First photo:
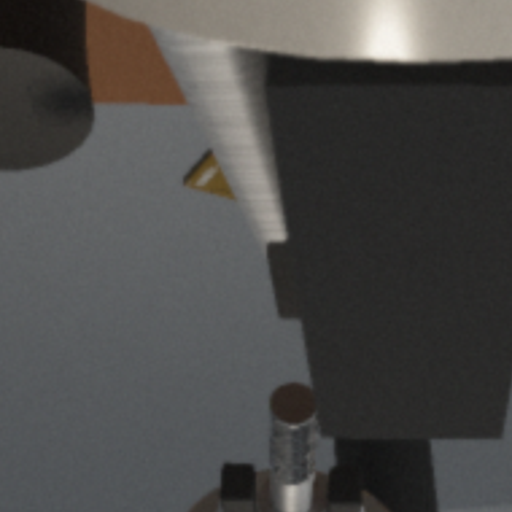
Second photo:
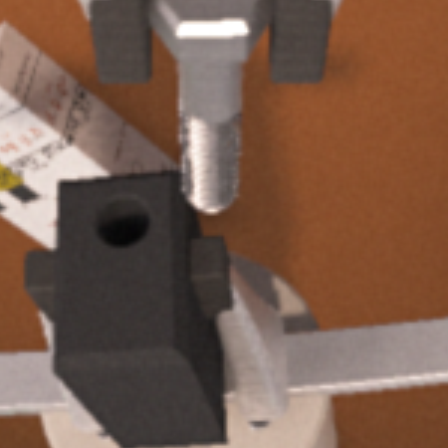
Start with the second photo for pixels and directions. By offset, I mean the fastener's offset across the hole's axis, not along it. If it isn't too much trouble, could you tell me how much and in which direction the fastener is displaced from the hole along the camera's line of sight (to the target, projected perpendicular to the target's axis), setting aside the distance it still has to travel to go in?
11.3 mm toward the camera
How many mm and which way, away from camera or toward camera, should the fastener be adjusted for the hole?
11.3 mm away from the camera.
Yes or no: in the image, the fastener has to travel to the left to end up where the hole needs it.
Yes
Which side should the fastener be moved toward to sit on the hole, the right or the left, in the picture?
left
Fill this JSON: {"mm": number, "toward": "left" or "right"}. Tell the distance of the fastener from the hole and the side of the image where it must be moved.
{"mm": 14.4, "toward": "left"}
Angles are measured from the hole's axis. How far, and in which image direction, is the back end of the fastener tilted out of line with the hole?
7° to the right
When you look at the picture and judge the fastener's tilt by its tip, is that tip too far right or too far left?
The tip is too far left.
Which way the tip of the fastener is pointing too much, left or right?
It points too much to the left.
